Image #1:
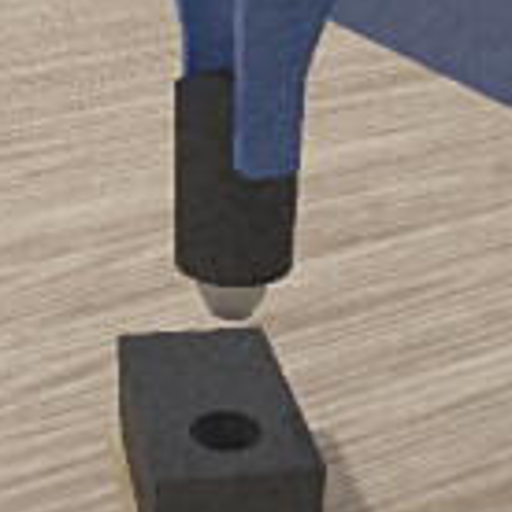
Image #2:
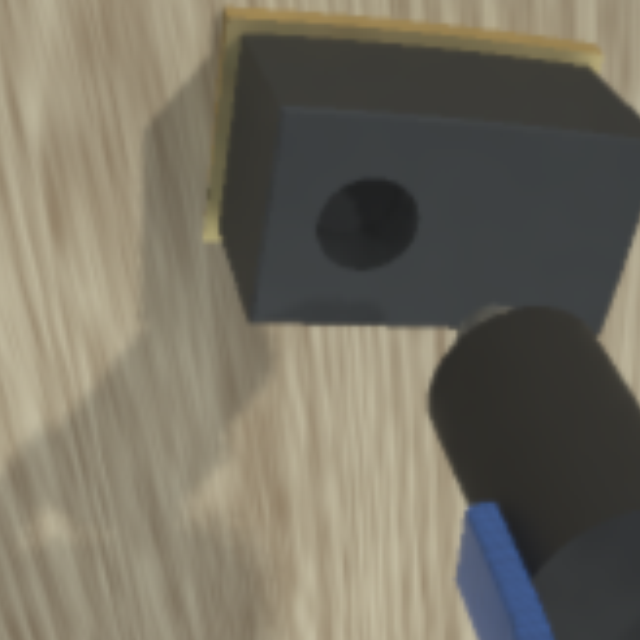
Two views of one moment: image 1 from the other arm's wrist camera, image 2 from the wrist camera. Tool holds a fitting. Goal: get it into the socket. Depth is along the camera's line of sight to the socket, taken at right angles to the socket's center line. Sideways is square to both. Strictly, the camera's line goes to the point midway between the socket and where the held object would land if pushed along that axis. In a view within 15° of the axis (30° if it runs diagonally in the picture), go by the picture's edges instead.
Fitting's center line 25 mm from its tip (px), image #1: [235, 200]
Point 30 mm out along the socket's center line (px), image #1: [230, 308]
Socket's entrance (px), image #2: [368, 225]
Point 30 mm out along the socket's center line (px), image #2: [428, 343]
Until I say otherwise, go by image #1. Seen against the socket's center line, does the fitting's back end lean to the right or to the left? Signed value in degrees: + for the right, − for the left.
0
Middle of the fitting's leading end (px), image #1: [231, 310]
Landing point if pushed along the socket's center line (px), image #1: [228, 401]
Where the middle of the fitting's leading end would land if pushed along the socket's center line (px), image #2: [437, 244]
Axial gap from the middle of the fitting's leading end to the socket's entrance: 23.3 mm
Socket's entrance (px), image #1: [226, 430]
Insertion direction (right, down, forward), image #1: [-0.07, 0.81, 0.58]
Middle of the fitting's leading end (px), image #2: [487, 333]
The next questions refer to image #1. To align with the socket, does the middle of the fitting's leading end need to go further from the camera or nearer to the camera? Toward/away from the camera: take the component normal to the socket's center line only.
Nearer
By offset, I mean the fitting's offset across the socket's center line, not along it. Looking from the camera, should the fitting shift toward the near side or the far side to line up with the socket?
Near side
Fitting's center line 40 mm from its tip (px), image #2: [598, 541]
